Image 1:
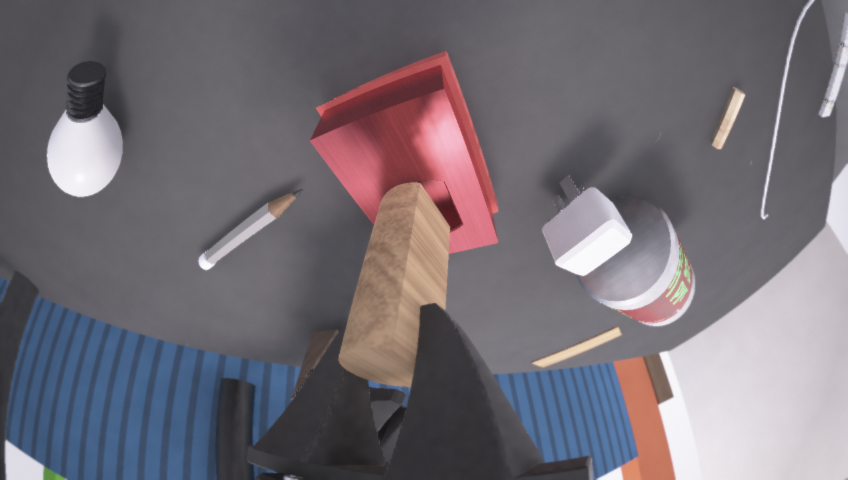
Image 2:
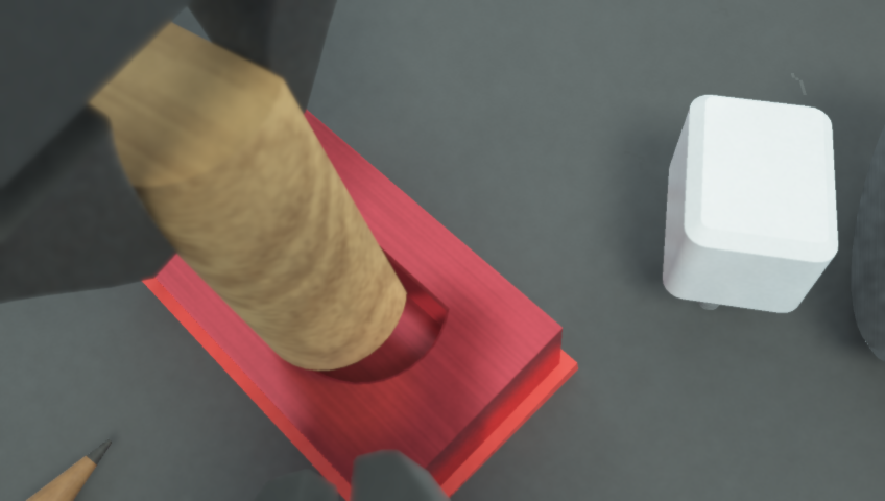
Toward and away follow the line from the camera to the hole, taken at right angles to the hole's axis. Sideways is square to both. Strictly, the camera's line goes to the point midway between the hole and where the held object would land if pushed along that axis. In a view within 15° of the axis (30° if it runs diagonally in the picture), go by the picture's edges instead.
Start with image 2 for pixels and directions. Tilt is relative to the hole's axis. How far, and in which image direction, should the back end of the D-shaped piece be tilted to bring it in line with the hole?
5° to the right
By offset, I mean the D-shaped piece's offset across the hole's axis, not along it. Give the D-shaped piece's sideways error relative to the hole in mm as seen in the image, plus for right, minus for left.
-5.0 mm
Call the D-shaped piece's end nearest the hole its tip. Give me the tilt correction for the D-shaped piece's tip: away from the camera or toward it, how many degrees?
Away from the camera, 6°
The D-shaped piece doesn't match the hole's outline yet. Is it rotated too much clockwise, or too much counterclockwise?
It's rotated too much counterclockwise.
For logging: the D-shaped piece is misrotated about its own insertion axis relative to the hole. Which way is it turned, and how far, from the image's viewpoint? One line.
counterclockwise 9 degrees
